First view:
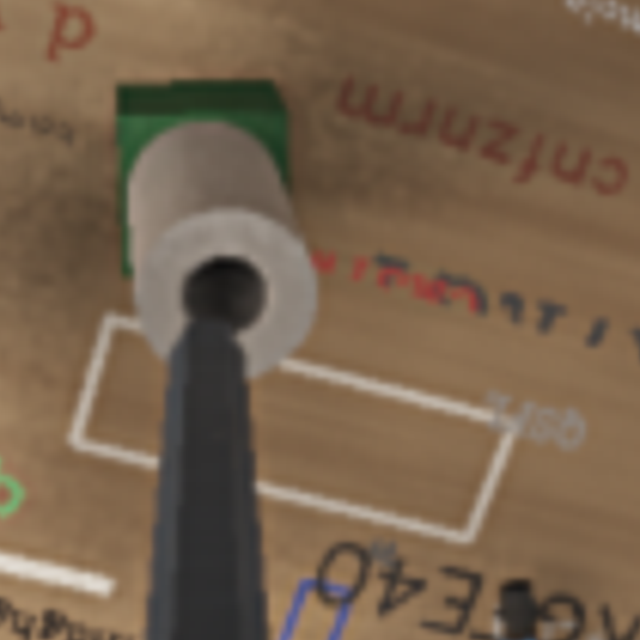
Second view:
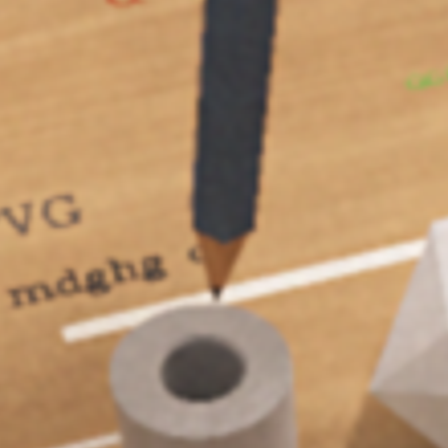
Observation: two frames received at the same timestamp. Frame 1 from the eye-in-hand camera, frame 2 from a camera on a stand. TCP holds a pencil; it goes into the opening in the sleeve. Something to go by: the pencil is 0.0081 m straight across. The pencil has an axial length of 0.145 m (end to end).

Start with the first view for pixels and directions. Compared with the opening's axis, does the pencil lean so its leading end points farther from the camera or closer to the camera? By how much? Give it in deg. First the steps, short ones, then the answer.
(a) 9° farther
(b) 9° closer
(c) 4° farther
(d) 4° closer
If it were straight, the pencil would be seen about 21° from end-on
It's seen about 12° from end-on
Its rear end leans 21 - 12 = 9° closer to the camera, so its leading end points farther from the camera
=> a
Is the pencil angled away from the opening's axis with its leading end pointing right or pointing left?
right
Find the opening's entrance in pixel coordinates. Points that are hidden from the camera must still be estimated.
(226, 297)
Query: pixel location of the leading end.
(207, 325)
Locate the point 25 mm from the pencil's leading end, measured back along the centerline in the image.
(207, 378)
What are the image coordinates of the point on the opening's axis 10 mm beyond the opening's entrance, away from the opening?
(233, 326)
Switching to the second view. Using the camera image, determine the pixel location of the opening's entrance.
(200, 368)
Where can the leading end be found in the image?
(216, 298)
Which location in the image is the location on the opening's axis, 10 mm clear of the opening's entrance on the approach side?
(193, 307)
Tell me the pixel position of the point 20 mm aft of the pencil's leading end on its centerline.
(226, 175)
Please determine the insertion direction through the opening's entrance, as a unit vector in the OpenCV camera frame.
[0.01, 0.56, 0.83]
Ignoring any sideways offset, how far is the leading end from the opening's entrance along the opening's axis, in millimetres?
9.8 mm
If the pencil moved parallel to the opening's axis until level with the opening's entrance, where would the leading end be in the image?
(222, 358)
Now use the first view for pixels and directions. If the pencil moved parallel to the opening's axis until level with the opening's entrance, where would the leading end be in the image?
(202, 296)
